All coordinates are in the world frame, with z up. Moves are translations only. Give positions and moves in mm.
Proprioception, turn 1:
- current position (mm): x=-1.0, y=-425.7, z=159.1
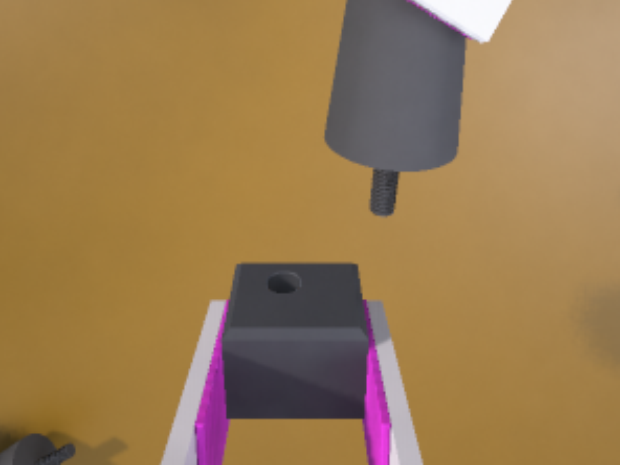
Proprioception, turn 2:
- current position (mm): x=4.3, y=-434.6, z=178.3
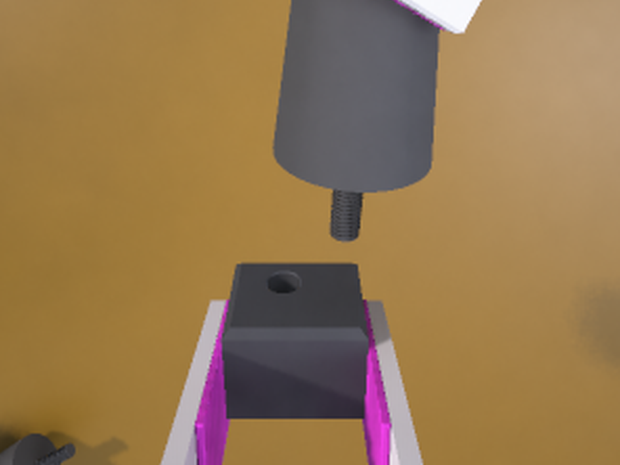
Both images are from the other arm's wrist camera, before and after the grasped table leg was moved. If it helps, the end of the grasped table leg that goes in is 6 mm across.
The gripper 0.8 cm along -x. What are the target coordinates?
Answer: x=-3.7, y=-434.6, z=178.3
